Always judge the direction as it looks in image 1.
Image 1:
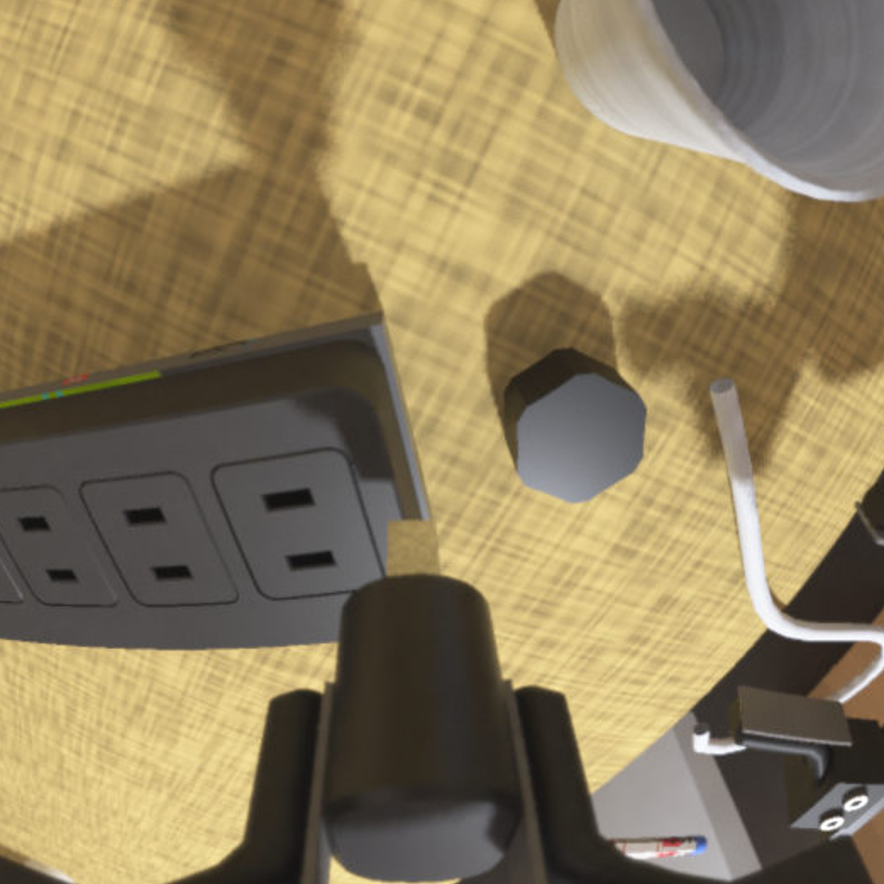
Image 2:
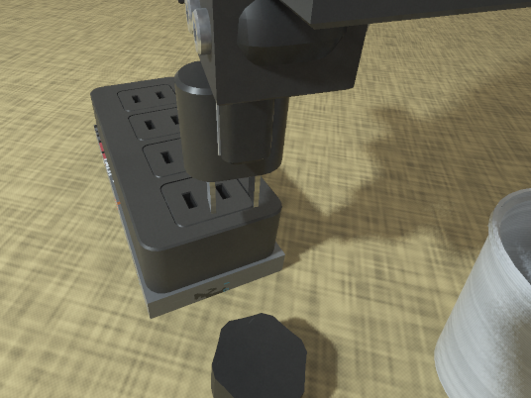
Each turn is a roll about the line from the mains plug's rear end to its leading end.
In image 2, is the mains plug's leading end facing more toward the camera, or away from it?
Away
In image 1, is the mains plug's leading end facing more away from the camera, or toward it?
Away
